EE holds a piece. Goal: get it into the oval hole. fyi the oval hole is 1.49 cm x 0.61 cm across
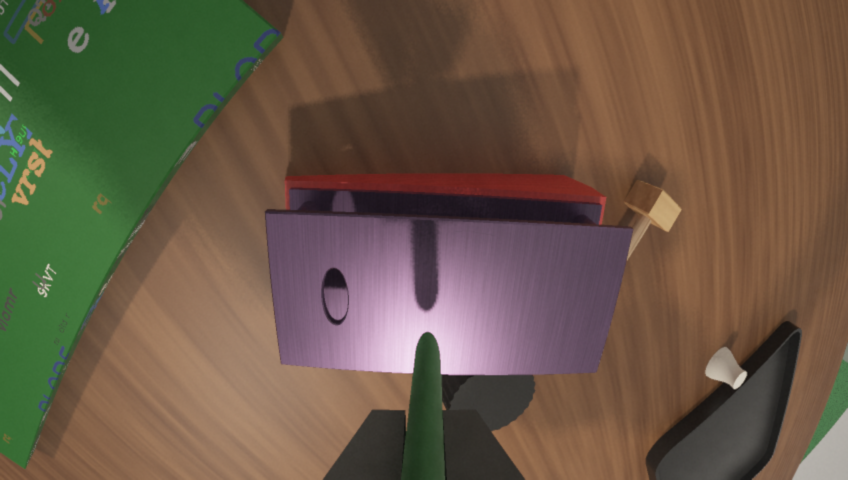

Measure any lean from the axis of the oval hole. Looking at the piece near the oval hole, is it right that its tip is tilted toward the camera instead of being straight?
No
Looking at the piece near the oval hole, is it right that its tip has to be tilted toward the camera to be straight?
Yes
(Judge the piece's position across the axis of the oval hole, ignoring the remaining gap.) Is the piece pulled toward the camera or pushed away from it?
pushed
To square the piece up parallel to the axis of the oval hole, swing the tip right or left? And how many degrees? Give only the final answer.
left, 4°
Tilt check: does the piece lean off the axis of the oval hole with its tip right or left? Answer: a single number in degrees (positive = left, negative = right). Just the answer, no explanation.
-4
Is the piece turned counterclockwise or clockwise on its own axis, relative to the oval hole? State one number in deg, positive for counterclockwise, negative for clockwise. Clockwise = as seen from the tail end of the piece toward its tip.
3
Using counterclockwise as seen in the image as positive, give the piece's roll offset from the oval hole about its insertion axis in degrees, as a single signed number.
3
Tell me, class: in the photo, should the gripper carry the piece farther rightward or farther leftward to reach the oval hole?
It should carry it farther leftward.
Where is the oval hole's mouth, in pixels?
[334, 297]
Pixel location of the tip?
[427, 362]
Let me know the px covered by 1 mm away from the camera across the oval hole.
3.7
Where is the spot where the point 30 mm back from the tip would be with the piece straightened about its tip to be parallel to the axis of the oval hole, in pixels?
[430, 471]
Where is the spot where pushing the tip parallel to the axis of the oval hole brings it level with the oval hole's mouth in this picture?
[426, 329]
